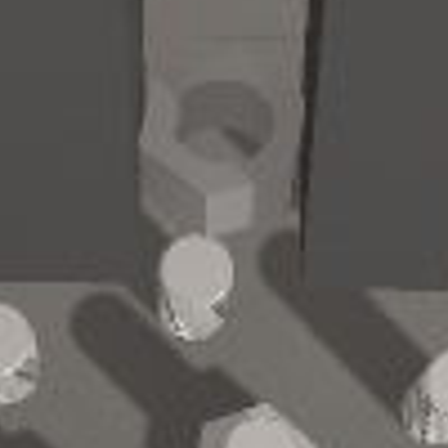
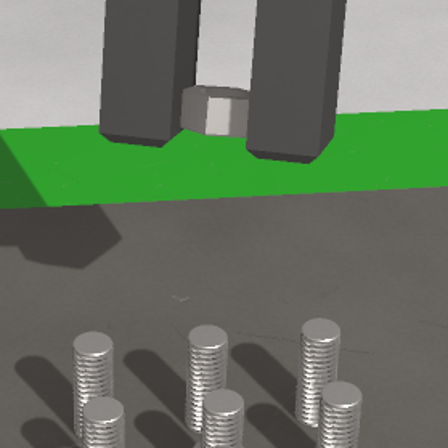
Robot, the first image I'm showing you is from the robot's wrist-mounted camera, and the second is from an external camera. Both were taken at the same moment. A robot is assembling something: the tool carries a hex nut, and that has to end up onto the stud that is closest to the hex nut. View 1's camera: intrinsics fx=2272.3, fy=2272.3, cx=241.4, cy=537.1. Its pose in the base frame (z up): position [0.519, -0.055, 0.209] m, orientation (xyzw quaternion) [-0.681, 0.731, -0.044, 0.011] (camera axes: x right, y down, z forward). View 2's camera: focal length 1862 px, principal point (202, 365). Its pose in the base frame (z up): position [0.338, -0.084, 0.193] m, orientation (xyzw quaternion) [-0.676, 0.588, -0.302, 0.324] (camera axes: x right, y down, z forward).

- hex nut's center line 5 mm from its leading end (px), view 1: (223, 122)
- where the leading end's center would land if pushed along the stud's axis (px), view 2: (211, 338)

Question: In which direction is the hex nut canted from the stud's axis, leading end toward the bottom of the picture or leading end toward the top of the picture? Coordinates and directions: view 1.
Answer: down
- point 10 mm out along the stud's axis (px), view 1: (200, 242)

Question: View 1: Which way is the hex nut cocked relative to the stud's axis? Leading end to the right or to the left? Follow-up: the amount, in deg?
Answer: 0 degrees
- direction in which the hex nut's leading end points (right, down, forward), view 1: [-0.04, 0.42, 0.91]

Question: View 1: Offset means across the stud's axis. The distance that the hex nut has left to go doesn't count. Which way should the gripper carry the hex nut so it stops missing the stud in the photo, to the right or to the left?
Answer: It should carry it to the left.

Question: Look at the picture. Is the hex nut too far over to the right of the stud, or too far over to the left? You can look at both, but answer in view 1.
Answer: right
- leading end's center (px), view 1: (221, 168)
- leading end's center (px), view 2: (219, 130)
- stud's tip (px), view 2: (207, 335)
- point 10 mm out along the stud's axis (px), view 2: (210, 279)
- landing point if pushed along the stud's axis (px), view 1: (205, 275)
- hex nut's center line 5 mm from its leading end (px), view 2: (223, 93)
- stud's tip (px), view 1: (196, 269)
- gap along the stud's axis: 34.7 mm

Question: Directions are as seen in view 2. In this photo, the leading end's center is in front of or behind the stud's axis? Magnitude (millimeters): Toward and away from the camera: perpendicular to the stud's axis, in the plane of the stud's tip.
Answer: in front, 0.6 mm
